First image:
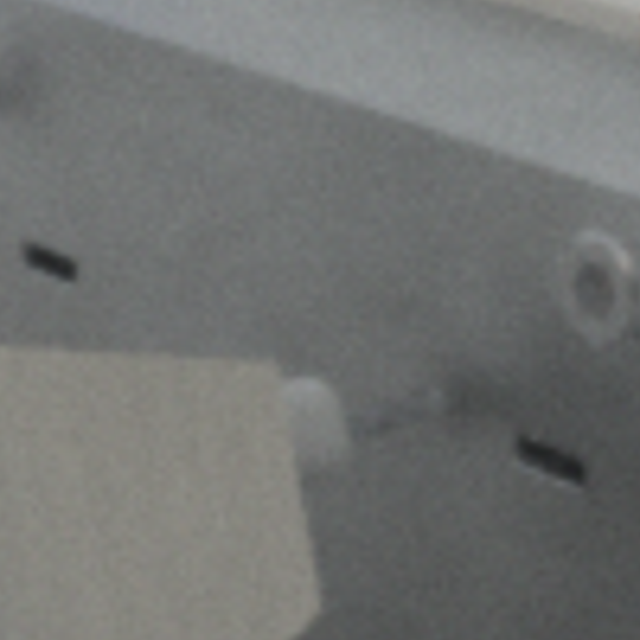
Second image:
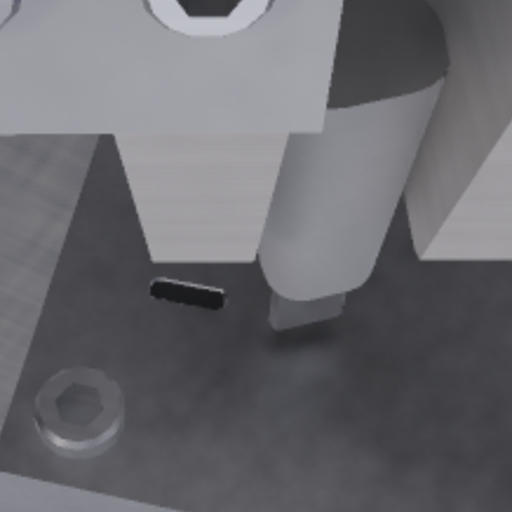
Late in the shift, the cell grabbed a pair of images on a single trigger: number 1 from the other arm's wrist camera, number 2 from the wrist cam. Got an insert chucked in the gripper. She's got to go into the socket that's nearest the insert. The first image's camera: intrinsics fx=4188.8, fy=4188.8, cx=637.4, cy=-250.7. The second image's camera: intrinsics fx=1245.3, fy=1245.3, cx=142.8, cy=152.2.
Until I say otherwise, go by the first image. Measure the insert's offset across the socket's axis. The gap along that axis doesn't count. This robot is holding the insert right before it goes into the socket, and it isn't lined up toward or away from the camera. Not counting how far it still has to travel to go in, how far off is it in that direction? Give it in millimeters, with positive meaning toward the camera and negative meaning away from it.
-8 mm
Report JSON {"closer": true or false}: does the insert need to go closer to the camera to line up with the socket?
{"closer": true}
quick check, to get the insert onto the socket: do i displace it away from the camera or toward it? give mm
toward the camera, 8 mm
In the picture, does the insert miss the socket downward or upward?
It misses upward in the picture.
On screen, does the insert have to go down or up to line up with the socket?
Down
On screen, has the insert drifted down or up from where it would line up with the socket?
Up
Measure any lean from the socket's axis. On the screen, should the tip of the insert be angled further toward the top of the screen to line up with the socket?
Yes
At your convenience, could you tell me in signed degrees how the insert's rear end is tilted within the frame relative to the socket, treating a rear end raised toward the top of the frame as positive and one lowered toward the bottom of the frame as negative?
+3°
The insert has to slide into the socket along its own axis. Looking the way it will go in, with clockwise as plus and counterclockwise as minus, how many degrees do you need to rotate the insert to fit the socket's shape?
+27°
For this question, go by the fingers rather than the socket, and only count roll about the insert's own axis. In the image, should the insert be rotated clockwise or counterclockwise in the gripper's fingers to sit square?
clockwise
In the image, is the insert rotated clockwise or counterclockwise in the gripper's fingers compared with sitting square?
counterclockwise
